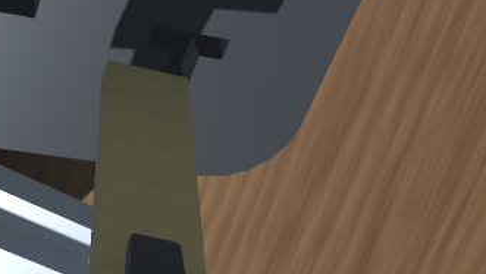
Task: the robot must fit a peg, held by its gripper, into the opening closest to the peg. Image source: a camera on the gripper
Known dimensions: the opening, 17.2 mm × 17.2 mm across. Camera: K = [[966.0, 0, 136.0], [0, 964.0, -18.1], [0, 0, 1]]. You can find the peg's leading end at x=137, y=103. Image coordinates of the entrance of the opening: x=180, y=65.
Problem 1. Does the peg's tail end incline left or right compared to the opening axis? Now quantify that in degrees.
Left, 6°

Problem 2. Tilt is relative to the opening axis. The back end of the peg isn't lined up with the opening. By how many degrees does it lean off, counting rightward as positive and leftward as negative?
-6°

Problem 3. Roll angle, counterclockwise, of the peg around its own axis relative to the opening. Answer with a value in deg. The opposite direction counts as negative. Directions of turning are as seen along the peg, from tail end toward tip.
2

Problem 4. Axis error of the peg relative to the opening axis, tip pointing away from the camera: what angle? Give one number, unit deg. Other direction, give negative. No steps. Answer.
9

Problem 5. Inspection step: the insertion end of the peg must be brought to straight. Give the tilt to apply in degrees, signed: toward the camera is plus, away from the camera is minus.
9°

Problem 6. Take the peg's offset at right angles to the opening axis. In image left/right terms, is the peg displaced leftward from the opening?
Yes

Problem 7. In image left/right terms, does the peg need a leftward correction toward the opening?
No

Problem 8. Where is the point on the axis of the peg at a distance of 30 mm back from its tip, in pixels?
x=137, y=190

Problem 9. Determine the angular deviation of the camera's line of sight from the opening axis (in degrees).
38°

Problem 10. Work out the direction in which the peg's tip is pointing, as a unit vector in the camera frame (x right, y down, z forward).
[0.00, -0.41, 0.91]

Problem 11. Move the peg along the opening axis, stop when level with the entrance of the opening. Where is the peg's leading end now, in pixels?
x=131, y=77

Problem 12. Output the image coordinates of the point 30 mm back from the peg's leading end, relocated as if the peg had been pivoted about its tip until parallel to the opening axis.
x=160, y=205
